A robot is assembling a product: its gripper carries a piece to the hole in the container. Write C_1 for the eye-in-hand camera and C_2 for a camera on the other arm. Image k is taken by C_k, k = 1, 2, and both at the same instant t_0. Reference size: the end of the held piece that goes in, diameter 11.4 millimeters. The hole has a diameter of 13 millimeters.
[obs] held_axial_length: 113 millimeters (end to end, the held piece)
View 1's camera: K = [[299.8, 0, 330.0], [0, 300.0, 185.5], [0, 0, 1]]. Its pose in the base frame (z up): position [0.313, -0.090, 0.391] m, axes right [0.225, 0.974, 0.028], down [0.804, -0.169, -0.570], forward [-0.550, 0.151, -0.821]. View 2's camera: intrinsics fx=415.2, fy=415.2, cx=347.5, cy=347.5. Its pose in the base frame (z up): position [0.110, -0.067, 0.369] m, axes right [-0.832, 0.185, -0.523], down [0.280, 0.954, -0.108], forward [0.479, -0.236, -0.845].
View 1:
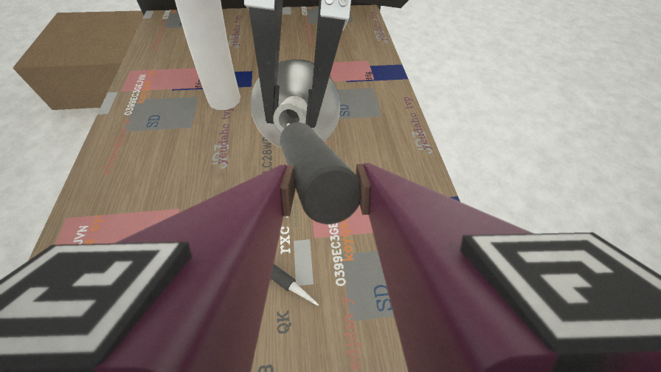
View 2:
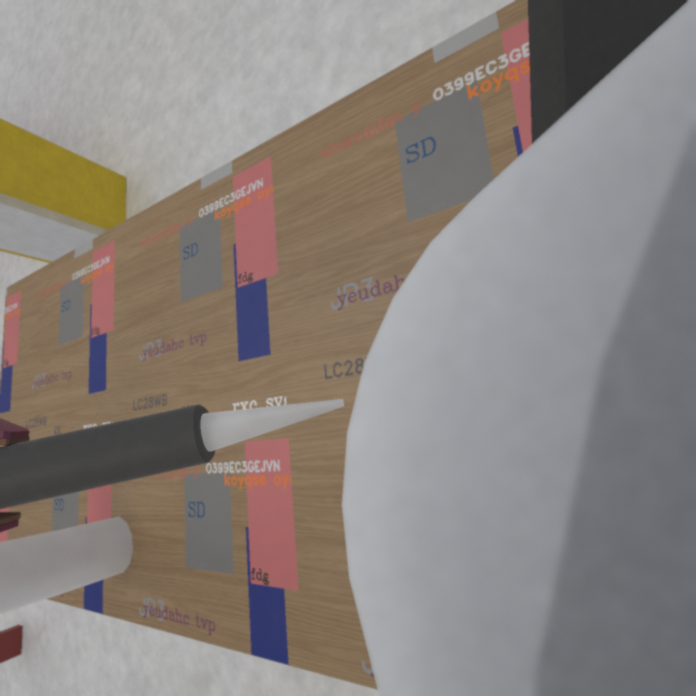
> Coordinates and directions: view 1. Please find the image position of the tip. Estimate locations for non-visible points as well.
[288, 125]
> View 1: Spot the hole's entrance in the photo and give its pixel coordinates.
[289, 119]
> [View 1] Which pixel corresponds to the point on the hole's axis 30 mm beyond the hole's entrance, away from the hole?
[283, 130]
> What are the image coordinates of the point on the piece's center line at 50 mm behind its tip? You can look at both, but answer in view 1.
[300, 144]
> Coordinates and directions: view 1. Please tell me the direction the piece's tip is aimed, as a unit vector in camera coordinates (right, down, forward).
[-0.23, -0.36, 0.90]
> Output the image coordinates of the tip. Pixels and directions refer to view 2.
[343, 402]
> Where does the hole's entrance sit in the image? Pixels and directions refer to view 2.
[364, 401]
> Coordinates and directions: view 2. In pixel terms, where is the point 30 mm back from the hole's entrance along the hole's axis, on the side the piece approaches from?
[264, 401]
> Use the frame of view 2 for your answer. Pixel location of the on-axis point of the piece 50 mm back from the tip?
[178, 438]
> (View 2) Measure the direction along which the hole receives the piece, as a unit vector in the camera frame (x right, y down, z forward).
[1.00, 0.00, 0.02]
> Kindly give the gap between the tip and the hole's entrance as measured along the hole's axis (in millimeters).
6.2 mm
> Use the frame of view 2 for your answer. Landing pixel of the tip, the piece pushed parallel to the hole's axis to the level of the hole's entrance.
[364, 402]
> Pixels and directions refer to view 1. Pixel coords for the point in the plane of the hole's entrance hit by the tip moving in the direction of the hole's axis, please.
[289, 123]
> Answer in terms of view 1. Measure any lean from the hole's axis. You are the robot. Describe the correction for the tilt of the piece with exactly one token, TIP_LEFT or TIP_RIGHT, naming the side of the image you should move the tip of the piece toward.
TIP_RIGHT
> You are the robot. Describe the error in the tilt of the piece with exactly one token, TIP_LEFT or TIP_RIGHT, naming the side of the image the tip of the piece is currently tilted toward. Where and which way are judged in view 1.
TIP_LEFT
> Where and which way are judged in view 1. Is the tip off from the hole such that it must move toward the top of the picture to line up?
Yes
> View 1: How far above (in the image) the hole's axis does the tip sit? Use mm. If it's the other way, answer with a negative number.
-2.1
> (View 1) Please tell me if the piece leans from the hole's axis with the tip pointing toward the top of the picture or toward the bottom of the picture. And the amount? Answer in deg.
Down, 1.3°
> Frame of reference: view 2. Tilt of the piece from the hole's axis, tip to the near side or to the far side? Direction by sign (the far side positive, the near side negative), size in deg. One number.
1.5
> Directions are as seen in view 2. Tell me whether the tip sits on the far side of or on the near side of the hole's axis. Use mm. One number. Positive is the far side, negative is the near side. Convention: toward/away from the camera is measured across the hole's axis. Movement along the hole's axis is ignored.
2.1
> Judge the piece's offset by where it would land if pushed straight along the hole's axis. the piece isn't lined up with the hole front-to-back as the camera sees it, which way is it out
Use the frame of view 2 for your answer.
back, away from the camera
